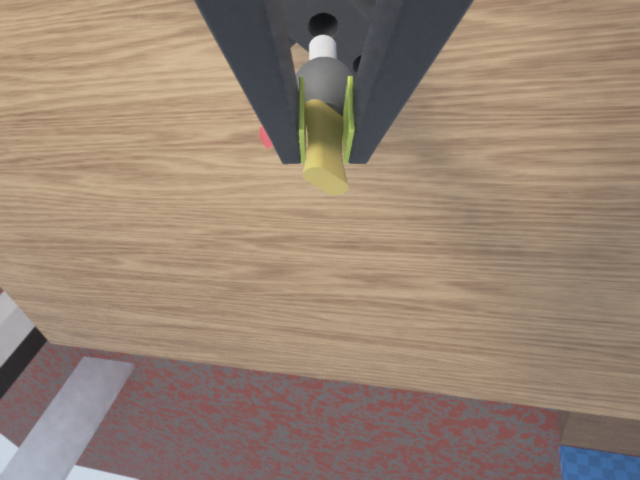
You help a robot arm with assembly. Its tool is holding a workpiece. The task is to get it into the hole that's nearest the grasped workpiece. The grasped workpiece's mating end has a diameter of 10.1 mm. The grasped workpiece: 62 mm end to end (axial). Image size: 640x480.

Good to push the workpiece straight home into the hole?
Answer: Yes. It's lined up and straight, so guide it straight in.

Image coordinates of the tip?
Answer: [322, 46]

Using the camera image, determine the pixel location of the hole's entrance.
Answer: [323, 26]

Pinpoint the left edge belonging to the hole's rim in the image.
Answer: [308, 27]

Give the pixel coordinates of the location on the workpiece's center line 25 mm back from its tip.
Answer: [324, 95]

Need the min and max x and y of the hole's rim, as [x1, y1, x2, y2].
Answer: [308, 13, 338, 39]

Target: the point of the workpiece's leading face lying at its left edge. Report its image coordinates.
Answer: [309, 46]

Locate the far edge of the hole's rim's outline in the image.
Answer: [323, 39]

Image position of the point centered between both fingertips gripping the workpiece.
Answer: [324, 140]

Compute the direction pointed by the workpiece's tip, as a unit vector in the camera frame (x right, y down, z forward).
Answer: [-0.01, -0.87, 0.49]

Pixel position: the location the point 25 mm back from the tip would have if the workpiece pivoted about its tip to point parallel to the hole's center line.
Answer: [323, 95]

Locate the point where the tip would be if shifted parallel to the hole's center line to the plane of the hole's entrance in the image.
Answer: [322, 26]
